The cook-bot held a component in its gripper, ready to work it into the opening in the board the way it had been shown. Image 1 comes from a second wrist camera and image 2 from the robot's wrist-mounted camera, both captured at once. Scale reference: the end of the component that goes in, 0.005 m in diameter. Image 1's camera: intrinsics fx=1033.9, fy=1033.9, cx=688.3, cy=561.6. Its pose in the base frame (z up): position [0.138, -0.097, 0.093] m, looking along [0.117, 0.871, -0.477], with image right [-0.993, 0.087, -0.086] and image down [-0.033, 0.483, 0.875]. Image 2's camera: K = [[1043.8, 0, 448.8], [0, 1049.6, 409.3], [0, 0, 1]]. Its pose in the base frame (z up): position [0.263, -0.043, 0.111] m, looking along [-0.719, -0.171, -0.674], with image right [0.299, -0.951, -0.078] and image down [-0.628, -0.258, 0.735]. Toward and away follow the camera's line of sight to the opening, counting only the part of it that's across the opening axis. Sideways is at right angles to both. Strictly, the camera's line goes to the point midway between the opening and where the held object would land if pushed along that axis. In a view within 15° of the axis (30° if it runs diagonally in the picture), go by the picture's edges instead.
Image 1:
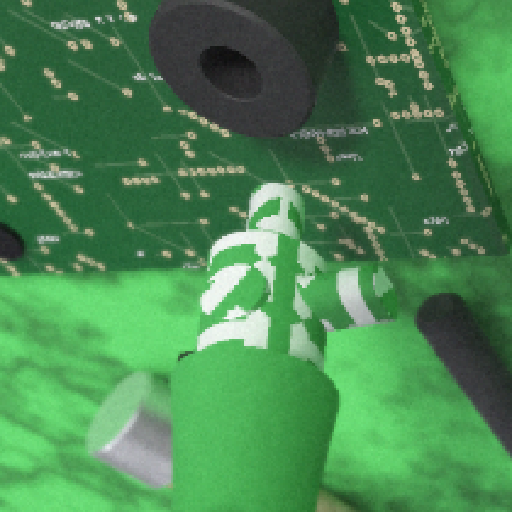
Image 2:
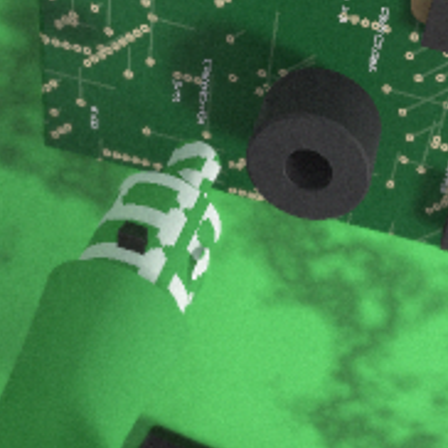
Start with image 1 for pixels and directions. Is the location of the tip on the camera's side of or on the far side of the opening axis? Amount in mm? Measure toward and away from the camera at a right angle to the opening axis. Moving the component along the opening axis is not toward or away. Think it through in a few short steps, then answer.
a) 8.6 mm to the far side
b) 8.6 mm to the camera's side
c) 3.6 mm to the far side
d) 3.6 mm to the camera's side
Image 1: tip at (278, 200), opening at (231, 74)
Image 2: tip at (198, 156), opening at (307, 170)
Let g be the gap along the axis, d the offset away from image 1's camera, and s the offset to the right in image 1
s ≈ 7.5 mm
In image 1 it looks 8.1 mm out along the axis: 0.7 g + 0.71 d - 0.03 s = 8.1
In image 2 it looks 2.2 mm out along the axis: 0.6 g - 0.51 d + 0.62 s = 2.2
Solving: g = 3.2 mm, d = 8.6 mm
Answer: a
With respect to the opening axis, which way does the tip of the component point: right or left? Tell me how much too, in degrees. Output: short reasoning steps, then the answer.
Tip at (278, 200)
30 mm back along its center line: (249, 467)
If it were straight, that would be at (180, 453)
The difference has a component of 68.8 px right
At about 12.93 px/mm, that's 68.8 / 12.93 = 5.3 mm
Its tail end leans asin(5.3 / 30) = 10° that way, so its tip points left
Answer: left, 10 degrees
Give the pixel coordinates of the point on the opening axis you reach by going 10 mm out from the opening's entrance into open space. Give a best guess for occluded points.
(196, 151)
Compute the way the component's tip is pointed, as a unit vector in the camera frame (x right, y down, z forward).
[-0.08, -0.91, 0.41]
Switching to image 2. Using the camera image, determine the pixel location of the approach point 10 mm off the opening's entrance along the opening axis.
(291, 226)
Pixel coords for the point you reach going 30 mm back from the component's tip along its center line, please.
(86, 374)
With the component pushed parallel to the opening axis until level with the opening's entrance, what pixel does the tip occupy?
(205, 140)
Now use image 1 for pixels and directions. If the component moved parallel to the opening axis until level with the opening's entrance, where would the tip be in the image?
(287, 178)
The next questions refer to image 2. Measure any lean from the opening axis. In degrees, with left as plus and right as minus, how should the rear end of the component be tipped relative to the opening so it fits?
-4°
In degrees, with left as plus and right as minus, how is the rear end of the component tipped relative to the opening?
+4°
